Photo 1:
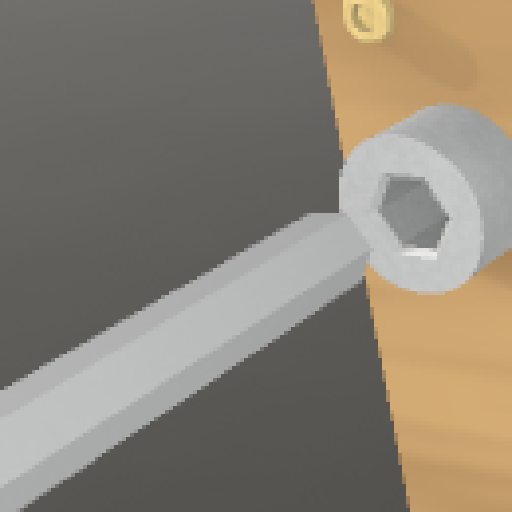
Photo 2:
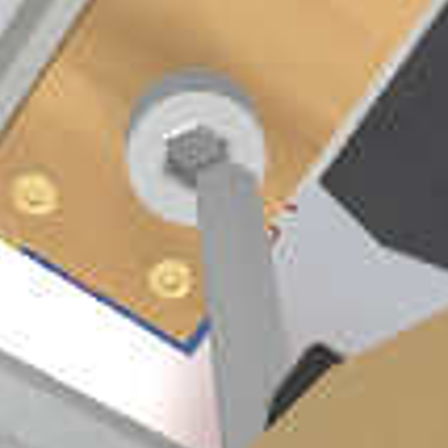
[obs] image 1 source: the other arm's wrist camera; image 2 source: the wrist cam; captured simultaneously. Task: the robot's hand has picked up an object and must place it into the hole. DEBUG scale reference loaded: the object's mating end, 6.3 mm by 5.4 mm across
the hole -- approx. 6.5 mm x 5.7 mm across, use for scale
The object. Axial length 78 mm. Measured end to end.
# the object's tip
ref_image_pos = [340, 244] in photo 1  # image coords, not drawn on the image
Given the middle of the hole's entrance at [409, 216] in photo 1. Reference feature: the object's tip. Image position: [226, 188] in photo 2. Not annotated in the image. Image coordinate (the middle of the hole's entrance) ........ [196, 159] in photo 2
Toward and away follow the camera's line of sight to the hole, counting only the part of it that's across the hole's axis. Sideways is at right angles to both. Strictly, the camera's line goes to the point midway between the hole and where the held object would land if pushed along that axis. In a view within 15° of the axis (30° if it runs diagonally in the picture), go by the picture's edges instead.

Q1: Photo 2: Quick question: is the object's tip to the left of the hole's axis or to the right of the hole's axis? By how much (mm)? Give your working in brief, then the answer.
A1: Tip at [226, 188], hole at [196, 159]
Gap along the axis ≈ 5.9 mm
Pushed straight in, it lands at [223, 170]
Its miss has a component of 25.5 px to the right
Scale that way ≈ 10.51 px/mm
Offset = 25.5 / 10.51 = 2.4 mm
=> 2.4 mm right
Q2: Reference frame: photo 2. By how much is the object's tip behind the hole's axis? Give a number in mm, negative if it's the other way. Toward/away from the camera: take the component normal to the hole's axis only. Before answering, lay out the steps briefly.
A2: Photo 2: tip at [226, 188], hole at [196, 159]
Photo 1: tip at [340, 244], hole at [409, 216]
Let g be the gap along the axis, d the offset away from photo 2's camera, and s the offset to the right in photo 2
s ≈ 2.4 mm
In photo 2 it looks 3.0 mm out along the axis: 0.29 g + 0.96 d - 0.02 s = 3.0
In photo 1 it looks 5.7 mm out along the axis: 0.62 g + 0.13 d + 0.77 s = 5.7
Solving: g = 5.9 mm, d = 1.4 mm
=> 1.4
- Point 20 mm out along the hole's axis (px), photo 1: [258, 312]
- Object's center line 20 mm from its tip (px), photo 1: [173, 348]
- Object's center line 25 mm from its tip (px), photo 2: [239, 280]
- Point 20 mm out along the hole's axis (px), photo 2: [203, 225]
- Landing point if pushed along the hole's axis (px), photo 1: [381, 219]
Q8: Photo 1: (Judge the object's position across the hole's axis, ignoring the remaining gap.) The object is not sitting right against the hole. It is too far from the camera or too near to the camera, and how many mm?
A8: Too far from the camera, by 2.6 mm.
